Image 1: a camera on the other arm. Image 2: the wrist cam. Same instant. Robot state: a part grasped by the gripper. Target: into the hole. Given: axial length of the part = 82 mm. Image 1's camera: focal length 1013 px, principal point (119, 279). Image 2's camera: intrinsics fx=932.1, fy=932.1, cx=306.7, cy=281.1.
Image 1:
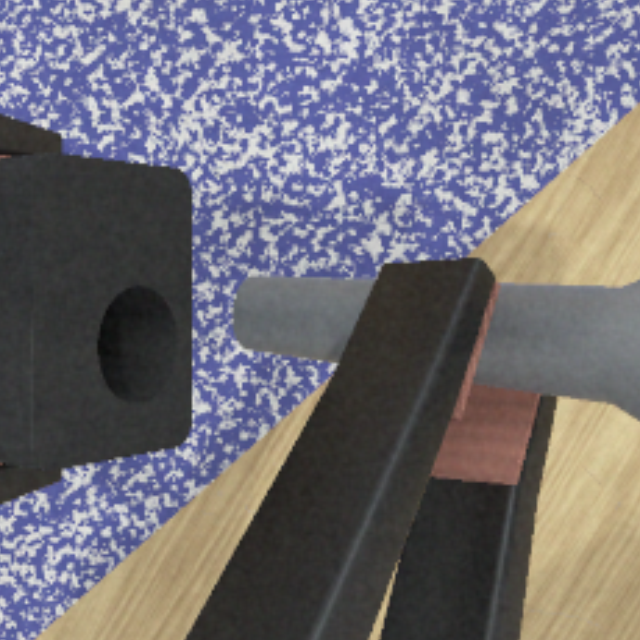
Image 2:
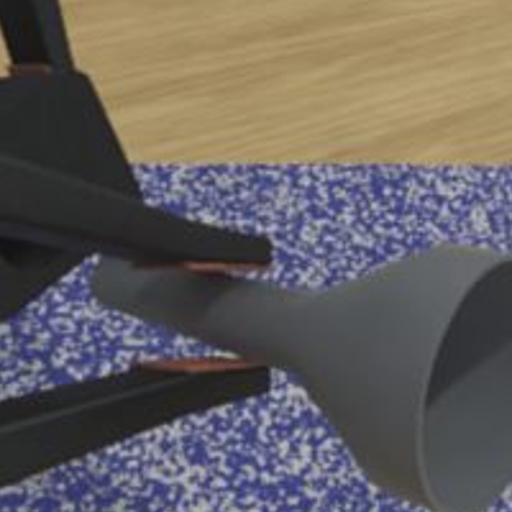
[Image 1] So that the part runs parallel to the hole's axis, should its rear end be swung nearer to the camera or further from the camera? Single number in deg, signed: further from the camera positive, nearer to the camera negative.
-5
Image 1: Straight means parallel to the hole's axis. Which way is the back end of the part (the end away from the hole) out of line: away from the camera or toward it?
Away from the camera
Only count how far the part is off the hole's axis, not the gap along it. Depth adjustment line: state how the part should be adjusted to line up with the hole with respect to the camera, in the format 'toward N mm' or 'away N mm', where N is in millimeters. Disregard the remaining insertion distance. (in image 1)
toward 13.9 mm
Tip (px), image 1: (252, 312)
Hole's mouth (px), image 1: (139, 344)
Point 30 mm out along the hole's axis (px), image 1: (319, 355)
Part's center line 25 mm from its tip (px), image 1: (415, 327)
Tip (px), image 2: (113, 279)
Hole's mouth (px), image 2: (32, 226)
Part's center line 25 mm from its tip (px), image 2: (204, 305)
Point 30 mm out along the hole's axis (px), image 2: (138, 235)
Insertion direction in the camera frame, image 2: [-0.77, -0.08, 0.63]
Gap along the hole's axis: 0.0096 m
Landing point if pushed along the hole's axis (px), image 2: (82, 275)
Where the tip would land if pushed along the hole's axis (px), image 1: (201, 311)
